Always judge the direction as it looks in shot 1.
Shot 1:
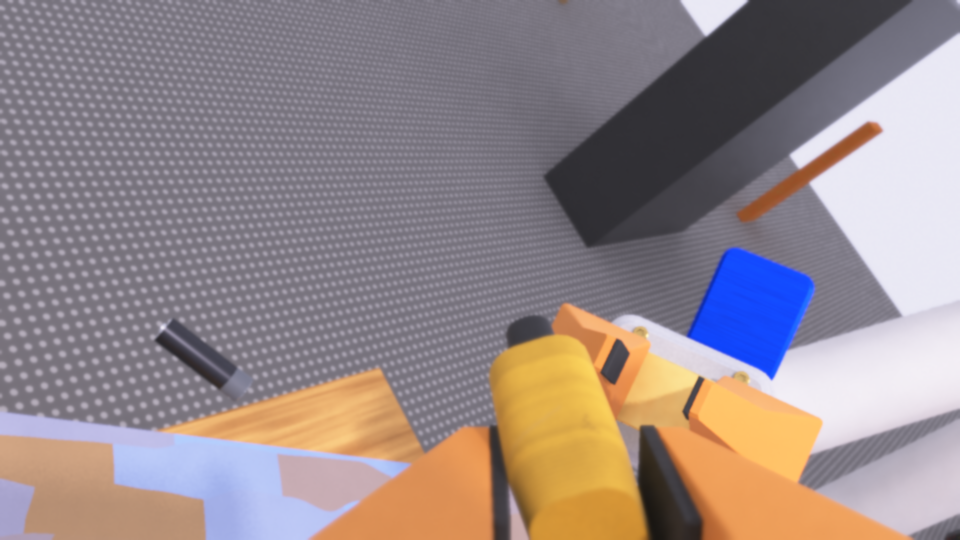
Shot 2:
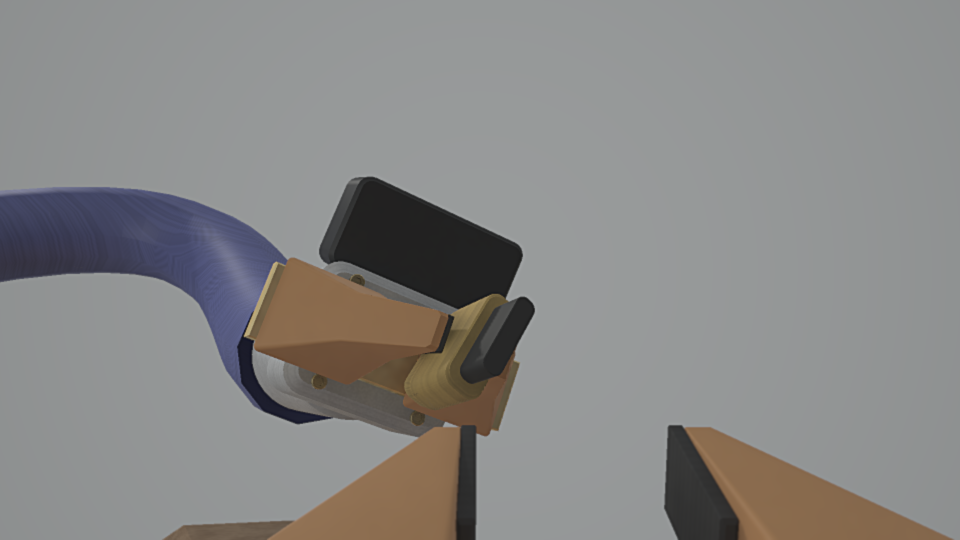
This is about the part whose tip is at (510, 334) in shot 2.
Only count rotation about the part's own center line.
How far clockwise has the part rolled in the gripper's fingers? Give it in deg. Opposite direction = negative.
-17
